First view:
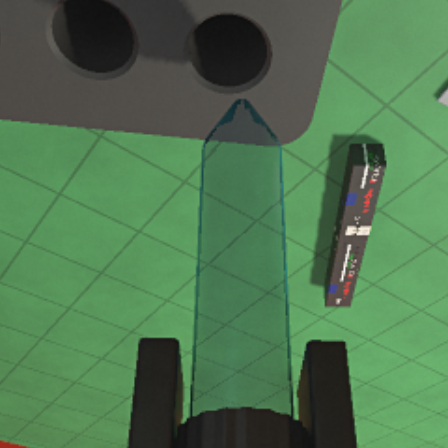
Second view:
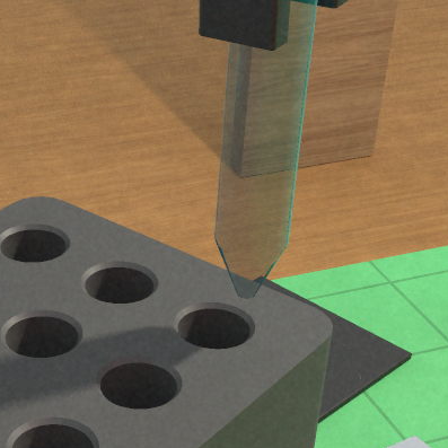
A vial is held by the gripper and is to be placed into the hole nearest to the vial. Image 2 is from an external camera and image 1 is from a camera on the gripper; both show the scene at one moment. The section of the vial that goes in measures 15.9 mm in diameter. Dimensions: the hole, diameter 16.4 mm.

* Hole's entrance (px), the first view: x=227, y=55
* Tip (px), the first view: x=241, y=106
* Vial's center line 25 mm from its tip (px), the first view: x=241, y=193
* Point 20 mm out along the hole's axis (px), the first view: x=226, y=119
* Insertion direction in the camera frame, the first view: [-0.01, -0.86, 0.50]
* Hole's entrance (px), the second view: x=214, y=325
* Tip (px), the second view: x=245, y=293
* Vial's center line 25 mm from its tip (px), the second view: x=255, y=193
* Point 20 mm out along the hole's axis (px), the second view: x=220, y=249
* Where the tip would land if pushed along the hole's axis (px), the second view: x=242, y=326
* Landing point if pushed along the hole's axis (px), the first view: x=241, y=79
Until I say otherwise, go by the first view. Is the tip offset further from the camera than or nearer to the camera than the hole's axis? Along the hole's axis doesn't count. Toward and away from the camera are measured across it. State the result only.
Further
